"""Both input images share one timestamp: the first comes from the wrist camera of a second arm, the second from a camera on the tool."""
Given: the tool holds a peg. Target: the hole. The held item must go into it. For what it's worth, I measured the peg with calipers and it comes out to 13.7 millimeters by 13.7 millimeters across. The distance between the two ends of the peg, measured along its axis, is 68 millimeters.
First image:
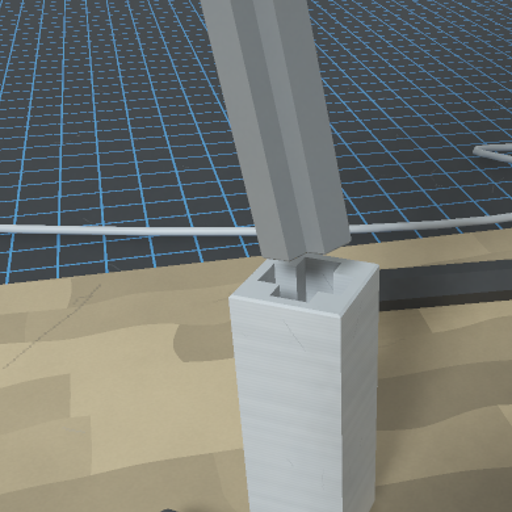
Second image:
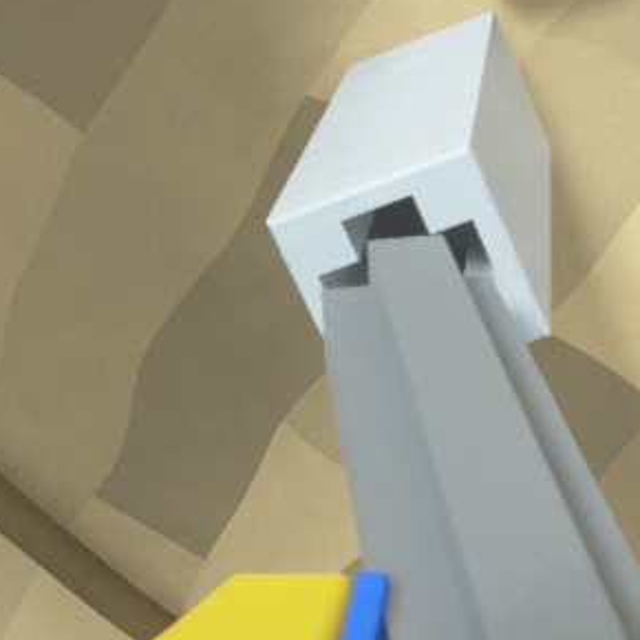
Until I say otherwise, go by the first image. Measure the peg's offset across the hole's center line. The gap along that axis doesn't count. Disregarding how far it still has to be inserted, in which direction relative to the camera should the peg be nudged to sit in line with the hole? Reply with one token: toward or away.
toward
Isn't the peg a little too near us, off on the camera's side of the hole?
No
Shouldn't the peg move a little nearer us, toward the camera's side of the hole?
Yes
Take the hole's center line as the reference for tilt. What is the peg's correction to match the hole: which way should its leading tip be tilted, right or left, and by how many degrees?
Left, 10 degrees
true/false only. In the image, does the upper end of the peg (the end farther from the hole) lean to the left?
true
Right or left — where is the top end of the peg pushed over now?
It is pushed over to the left.
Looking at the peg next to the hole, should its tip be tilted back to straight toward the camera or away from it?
Its tip should be tilted back away from the camera.
